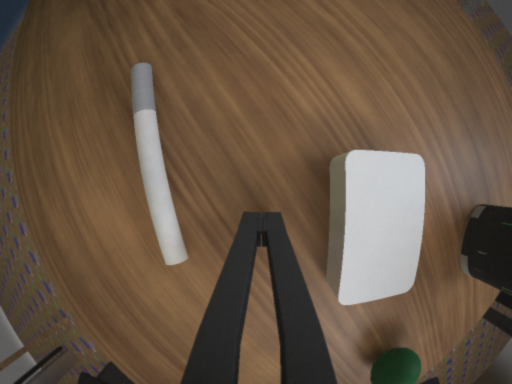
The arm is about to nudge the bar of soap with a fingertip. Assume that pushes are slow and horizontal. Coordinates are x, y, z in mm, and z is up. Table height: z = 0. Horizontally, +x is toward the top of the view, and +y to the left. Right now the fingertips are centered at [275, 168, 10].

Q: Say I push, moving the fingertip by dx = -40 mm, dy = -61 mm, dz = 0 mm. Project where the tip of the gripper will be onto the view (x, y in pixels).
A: [354, 276]

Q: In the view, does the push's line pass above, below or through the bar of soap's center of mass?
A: Below it

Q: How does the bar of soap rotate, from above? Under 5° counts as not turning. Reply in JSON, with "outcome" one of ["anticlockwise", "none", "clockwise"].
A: {"outcome": "anticlockwise"}

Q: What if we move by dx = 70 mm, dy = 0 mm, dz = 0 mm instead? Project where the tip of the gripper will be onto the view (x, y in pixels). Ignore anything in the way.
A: [261, 101]
